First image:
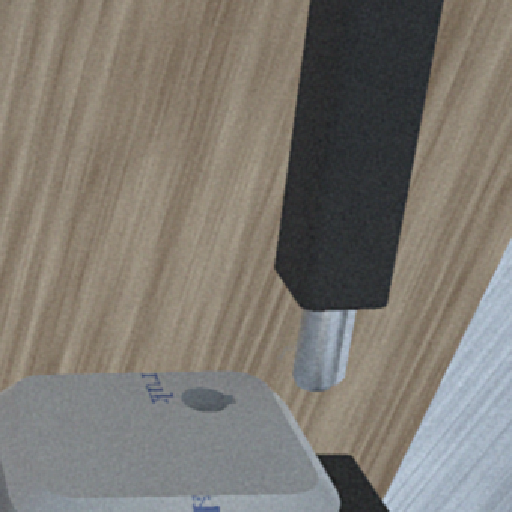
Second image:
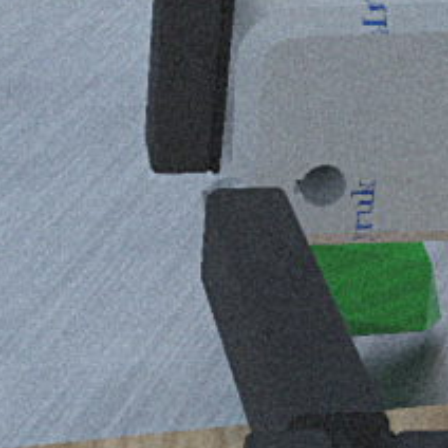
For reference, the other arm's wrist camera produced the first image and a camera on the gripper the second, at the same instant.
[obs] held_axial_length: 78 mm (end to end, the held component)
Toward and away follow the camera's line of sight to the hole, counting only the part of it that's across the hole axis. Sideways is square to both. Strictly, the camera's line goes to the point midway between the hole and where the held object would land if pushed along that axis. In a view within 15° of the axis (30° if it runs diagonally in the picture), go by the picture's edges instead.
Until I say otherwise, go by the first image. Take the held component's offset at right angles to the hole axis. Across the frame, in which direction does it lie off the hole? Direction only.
right
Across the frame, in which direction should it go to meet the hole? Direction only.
left
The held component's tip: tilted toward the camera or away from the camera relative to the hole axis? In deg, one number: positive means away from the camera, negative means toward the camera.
-1.0
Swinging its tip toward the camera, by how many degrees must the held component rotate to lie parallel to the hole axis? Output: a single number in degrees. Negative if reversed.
-1.0
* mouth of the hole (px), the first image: (204, 399)
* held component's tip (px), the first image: (313, 383)
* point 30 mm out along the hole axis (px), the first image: (262, 64)
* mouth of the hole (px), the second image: (323, 185)
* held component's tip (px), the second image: (225, 192)
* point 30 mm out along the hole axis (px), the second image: (388, 333)
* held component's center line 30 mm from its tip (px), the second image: (288, 354)
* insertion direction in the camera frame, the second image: [0.04, -0.48, 0.87]
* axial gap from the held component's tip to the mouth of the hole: 2 mm
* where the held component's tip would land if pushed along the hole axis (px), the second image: (223, 185)
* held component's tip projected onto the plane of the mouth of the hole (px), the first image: (309, 399)
